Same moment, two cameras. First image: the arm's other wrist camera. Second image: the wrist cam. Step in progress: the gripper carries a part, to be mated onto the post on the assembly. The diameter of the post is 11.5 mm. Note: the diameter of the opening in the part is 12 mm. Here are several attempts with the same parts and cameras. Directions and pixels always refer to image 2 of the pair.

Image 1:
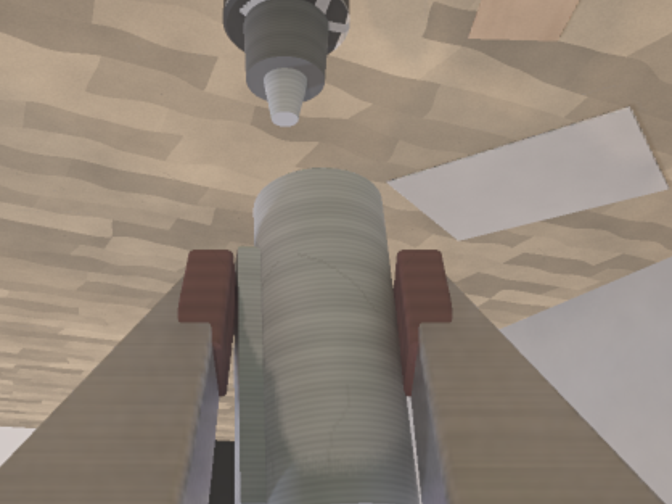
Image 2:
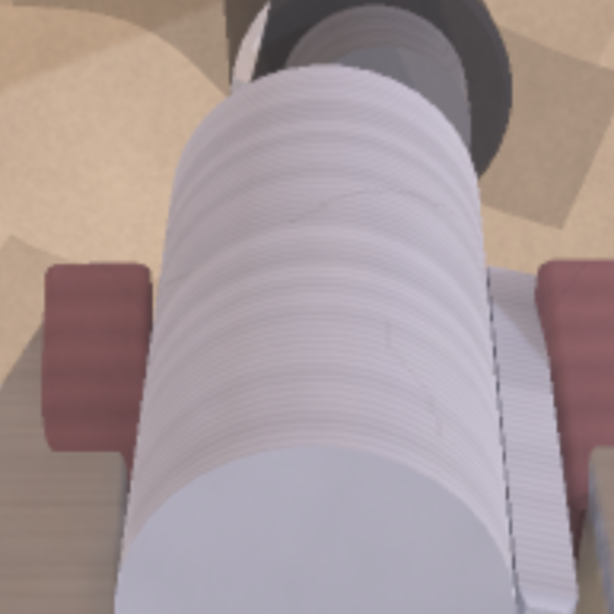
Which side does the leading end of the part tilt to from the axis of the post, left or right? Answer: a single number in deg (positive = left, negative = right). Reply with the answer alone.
-5.3

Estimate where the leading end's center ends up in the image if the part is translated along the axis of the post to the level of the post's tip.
[314, 145]

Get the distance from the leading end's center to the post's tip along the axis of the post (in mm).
12.0

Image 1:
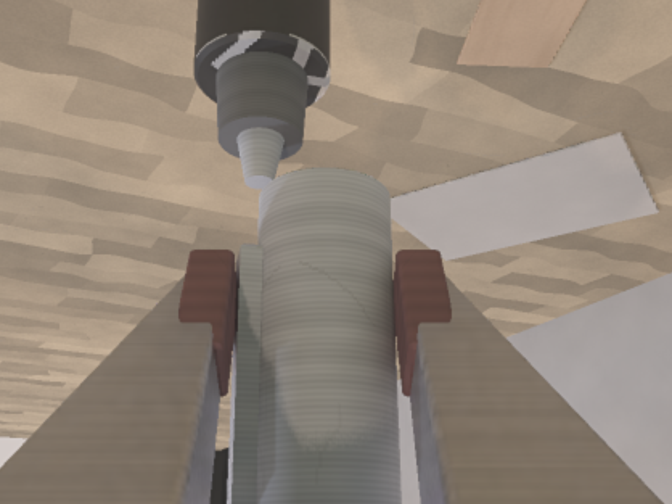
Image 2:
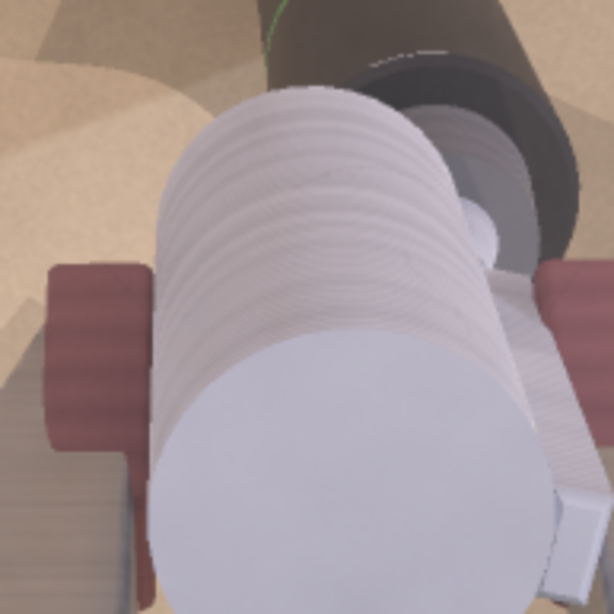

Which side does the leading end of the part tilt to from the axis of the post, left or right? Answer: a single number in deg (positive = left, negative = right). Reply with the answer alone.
0.0

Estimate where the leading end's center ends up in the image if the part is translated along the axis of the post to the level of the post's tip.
[308, 230]

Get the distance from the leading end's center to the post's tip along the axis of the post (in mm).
0.7
